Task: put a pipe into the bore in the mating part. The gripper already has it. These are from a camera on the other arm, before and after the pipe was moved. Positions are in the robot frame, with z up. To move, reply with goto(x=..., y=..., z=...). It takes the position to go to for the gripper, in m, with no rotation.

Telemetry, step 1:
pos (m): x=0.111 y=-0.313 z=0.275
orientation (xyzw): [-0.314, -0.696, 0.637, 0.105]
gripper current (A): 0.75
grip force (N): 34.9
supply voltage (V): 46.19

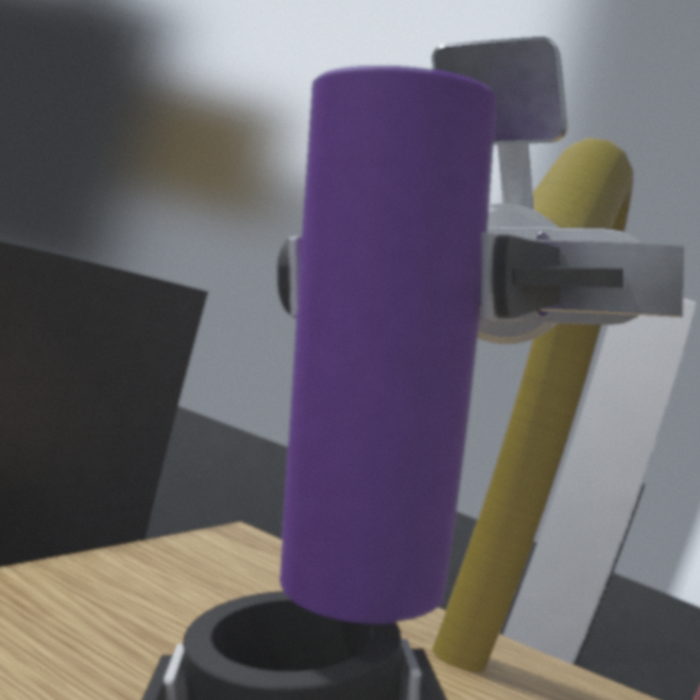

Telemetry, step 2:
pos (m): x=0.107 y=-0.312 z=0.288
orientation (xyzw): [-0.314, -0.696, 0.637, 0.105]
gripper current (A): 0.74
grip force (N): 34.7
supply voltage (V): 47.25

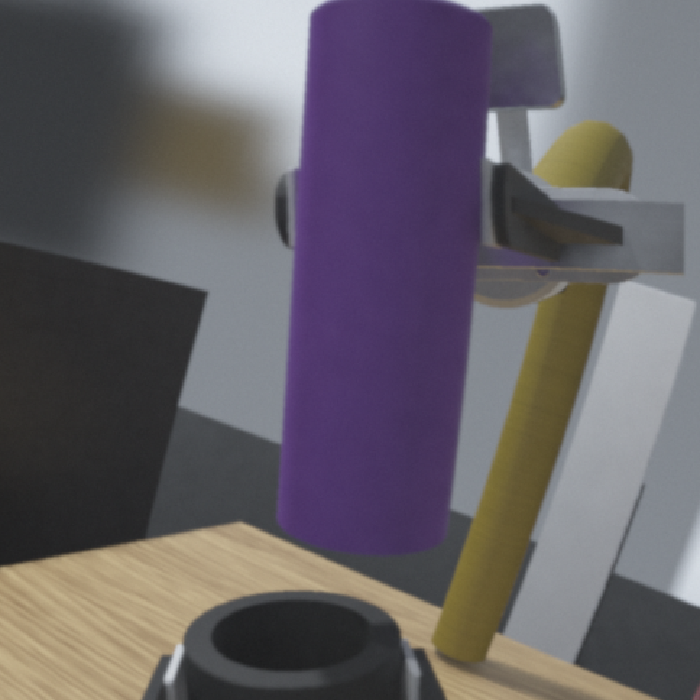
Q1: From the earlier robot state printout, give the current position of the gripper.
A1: x=0.107 y=-0.312 z=0.288
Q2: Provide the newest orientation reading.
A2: [-0.314, -0.696, 0.637, 0.105]
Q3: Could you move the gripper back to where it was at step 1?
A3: goto(x=0.111, y=-0.313, z=0.275)
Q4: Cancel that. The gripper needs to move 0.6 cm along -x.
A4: goto(x=0.101, y=-0.312, z=0.288)
